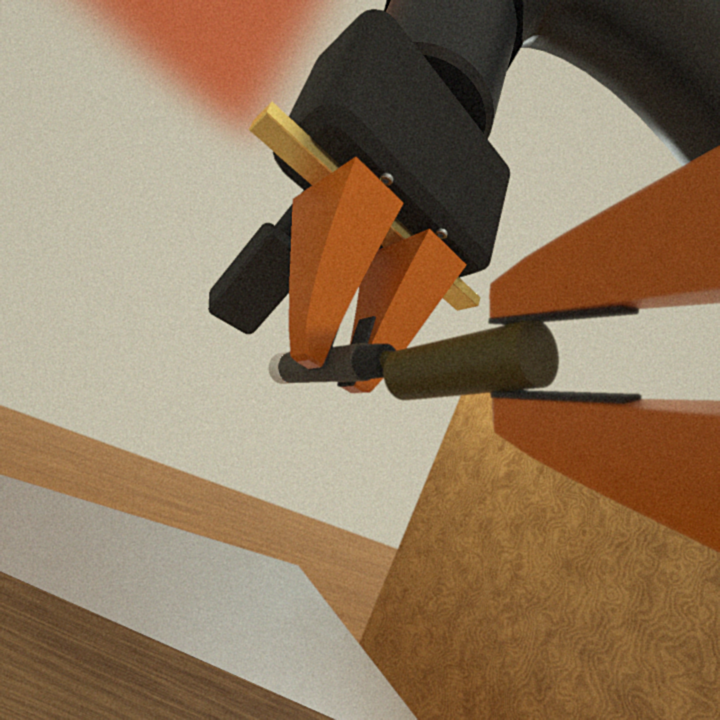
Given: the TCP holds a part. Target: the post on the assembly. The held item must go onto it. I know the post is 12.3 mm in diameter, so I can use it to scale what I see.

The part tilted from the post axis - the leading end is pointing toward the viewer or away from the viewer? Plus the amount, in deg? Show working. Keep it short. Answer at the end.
If it were straight, the part would be seen about 45° from end-on
It's seen about 41° from end-on
Its tail end leans 45 - 41 = 4° toward the viewer, so its leading end points away from the viewer
Final answer: 4° away
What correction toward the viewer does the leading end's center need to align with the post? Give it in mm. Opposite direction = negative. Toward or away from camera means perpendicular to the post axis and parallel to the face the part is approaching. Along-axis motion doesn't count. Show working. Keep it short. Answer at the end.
Leading end at (402, 375), post at (402, 359)
Gap along the axis ≈ 1.2 mm
Pushed straight on, it lands at (400, 375)
Its miss has a component of 3.1 px toward the viewer
Scale that way ≈ 2.28 px/mm
Offset = 3.1 / 2.28 = 1.4 mm
Final answer: -1.4
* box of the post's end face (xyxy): [398, 353, 406, 364]
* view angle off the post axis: 45°
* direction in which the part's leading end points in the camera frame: [-0.57, 0.13, 0.81]
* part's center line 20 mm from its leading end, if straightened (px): (453, 373)
